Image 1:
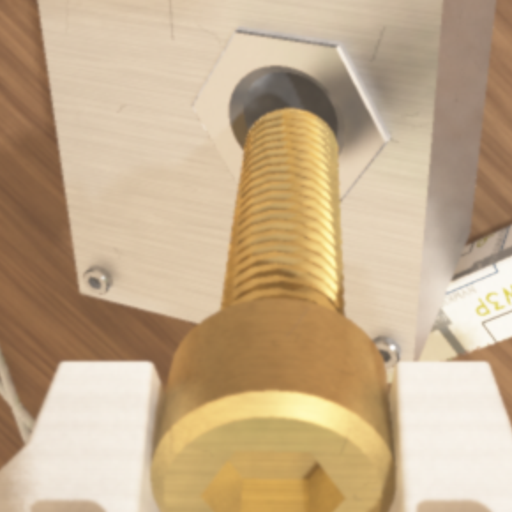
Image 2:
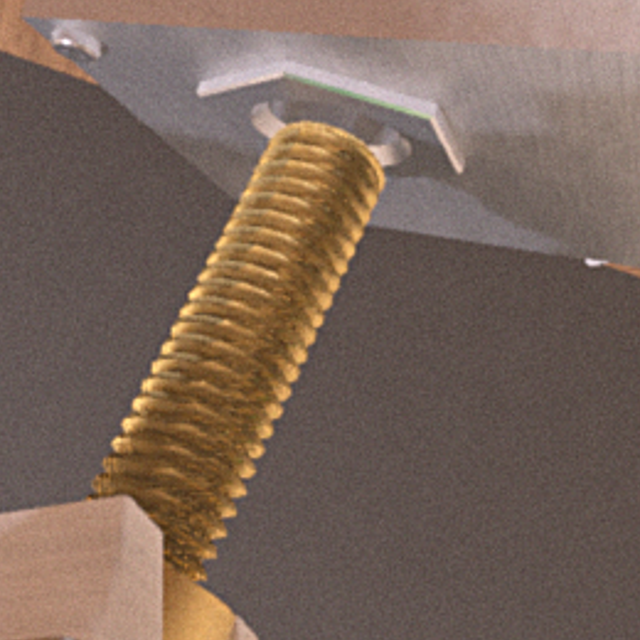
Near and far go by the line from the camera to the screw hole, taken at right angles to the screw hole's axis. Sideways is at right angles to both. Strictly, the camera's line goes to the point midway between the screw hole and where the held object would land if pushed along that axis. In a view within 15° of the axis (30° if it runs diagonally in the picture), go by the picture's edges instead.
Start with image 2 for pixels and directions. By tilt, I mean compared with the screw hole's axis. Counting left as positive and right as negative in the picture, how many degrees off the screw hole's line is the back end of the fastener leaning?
9°
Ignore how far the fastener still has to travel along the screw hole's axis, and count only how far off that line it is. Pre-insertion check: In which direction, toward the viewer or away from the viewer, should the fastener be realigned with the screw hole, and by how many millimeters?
Away from the viewer, 3.3 mm
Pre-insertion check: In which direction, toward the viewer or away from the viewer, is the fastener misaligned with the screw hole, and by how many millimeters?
Toward the viewer, 3.3 mm
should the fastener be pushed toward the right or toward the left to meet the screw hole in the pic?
toward the left
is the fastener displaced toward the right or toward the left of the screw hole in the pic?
toward the right
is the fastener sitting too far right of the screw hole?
yes
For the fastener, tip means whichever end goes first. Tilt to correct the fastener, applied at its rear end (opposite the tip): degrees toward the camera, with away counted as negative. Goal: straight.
-18°
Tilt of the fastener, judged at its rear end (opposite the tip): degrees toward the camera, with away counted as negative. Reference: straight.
18°
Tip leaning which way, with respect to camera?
Away from the camera.
